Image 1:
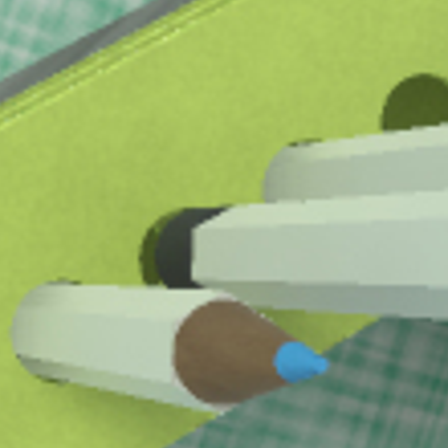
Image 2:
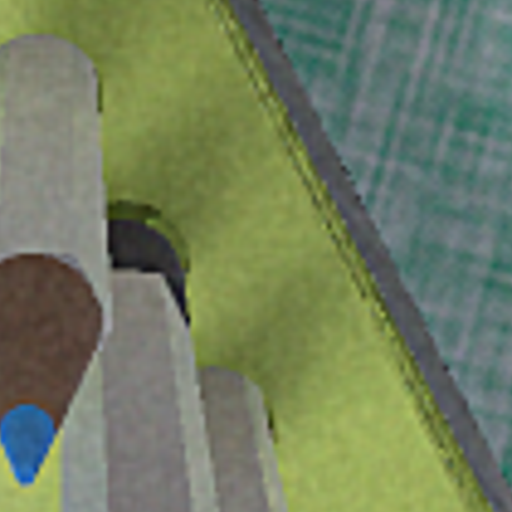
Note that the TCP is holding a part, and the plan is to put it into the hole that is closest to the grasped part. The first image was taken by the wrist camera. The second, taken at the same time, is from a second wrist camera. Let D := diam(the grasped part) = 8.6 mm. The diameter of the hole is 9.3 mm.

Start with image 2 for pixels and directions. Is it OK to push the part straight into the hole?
Yes. It's lined up and straight, so slide it straight in.
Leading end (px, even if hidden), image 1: [197, 255]
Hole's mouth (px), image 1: [188, 259]
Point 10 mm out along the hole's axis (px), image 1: [223, 259]
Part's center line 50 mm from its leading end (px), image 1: [422, 254]
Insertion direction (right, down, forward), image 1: [-0.32, 0.01, 0.95]
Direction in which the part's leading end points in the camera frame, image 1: [-0.32, 0.01, 0.95]
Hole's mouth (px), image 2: [124, 265]
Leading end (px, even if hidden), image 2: [120, 275]
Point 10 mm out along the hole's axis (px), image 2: [128, 314]
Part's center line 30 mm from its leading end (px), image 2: [135, 448]
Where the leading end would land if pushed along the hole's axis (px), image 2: [119, 263]
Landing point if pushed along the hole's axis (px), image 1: [189, 255]
